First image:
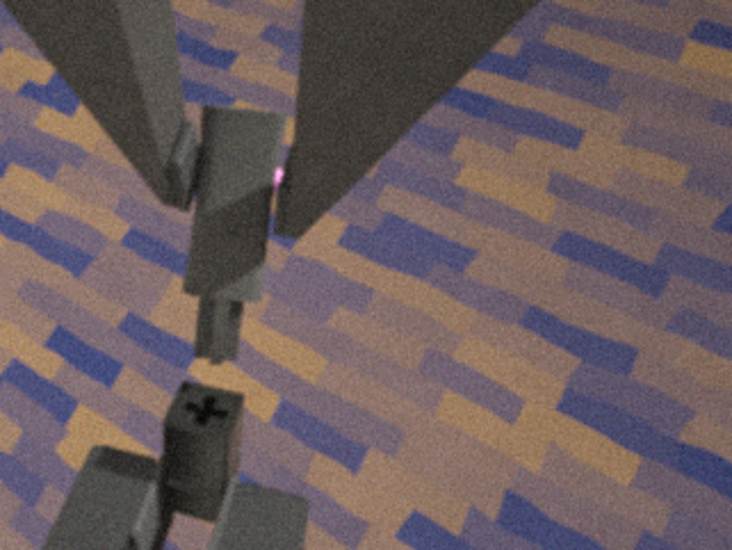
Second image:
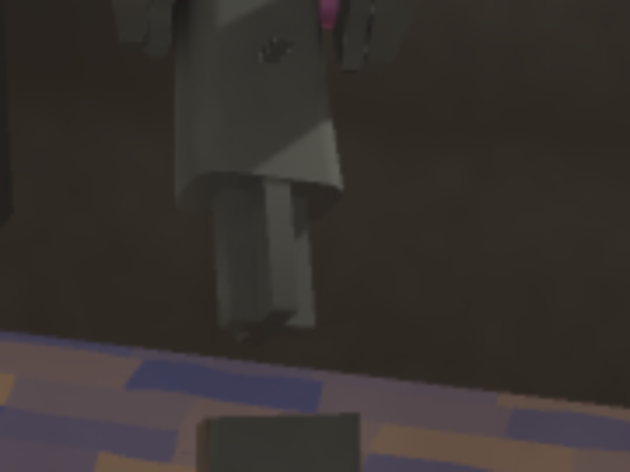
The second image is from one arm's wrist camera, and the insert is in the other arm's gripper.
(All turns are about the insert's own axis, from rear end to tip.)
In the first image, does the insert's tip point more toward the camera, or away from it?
Away
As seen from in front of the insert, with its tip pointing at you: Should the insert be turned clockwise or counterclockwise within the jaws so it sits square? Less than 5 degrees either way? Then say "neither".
Counterclockwise
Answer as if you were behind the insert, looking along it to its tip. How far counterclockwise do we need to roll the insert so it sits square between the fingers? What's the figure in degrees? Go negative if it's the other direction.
-16
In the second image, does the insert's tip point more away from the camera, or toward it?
Toward
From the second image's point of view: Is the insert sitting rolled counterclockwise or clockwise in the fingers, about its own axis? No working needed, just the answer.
Clockwise
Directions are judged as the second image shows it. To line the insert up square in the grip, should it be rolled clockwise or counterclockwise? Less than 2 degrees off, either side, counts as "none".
Counterclockwise
